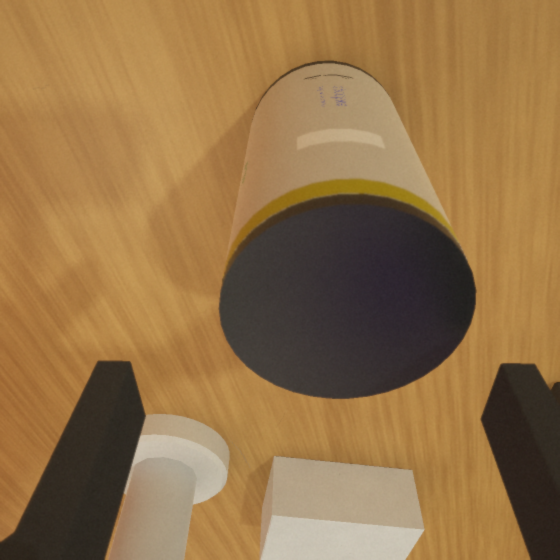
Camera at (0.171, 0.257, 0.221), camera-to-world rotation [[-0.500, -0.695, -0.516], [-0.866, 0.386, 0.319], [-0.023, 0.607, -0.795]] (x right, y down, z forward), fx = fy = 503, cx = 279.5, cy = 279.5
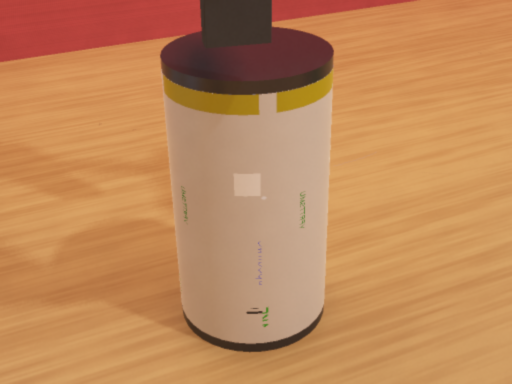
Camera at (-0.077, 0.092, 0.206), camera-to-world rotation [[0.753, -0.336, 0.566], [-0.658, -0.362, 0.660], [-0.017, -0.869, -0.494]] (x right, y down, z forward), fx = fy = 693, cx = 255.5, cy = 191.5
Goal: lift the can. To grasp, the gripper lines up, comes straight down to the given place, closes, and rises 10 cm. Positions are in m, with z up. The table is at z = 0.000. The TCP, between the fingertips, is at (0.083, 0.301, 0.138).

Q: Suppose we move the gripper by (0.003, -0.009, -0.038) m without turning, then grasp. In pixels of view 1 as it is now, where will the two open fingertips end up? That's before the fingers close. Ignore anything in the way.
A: (186, 275) and (477, 275)

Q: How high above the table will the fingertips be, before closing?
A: 0.100 m

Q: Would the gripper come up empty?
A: No

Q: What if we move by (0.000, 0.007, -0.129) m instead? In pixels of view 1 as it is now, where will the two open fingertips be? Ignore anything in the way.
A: (195, 176) and (386, 175)

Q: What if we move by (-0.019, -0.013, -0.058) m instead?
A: (243, 283) and (492, 283)

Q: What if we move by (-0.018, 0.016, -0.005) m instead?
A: (139, 430) and (445, 433)

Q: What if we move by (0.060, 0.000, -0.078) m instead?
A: (77, 84) and (356, 82)

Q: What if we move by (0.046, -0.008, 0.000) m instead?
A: (21, 242) and (464, 241)

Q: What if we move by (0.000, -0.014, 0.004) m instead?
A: (181, 383) and (554, 386)

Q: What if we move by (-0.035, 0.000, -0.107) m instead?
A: (246, 251) and (438, 251)
